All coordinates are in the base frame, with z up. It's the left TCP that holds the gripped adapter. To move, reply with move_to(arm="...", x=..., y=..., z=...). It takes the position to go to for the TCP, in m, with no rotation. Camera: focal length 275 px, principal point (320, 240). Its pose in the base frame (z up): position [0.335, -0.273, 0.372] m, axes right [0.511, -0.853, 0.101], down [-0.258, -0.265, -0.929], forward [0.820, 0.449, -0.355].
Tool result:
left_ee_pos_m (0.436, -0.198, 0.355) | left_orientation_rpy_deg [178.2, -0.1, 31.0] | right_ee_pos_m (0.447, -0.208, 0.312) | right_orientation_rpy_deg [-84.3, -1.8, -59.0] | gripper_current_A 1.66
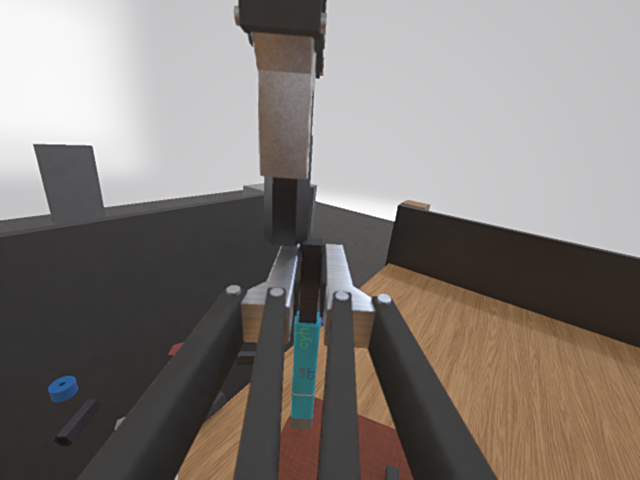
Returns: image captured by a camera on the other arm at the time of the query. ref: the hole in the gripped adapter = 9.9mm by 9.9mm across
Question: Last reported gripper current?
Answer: 1.66 A
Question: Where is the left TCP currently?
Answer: (0.436, -0.198, 0.355)
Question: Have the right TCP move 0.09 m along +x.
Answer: move_to(arm="right", x=0.537, y=-0.208, z=0.312)
